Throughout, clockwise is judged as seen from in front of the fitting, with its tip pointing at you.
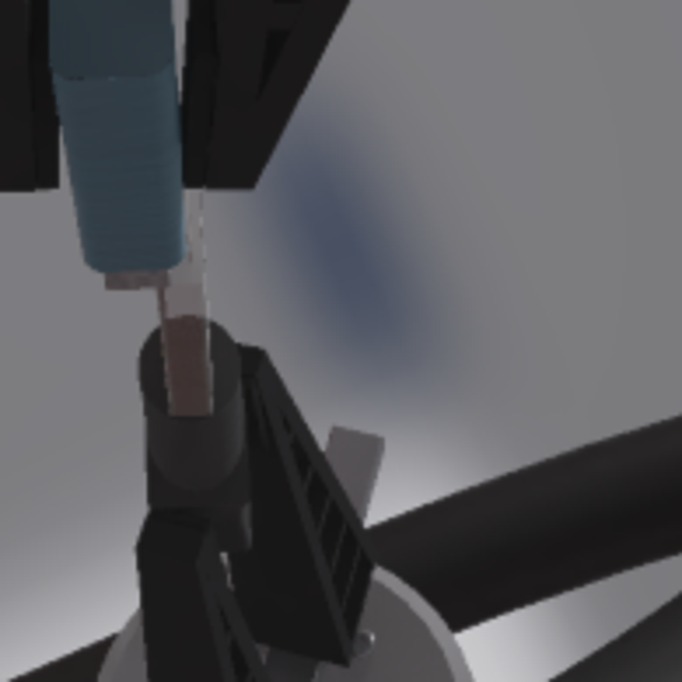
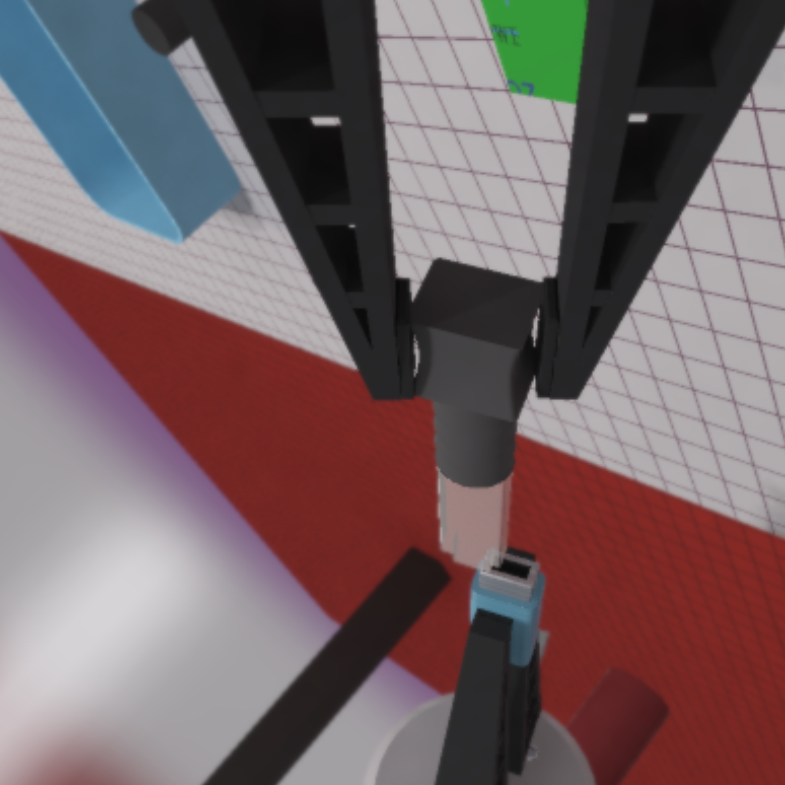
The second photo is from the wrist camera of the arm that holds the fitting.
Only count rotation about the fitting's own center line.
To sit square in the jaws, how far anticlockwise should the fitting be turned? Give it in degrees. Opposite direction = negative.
-19.4
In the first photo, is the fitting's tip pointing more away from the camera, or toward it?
Toward
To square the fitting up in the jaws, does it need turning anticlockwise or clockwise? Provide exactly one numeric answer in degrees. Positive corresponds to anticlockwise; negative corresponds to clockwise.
-19.4
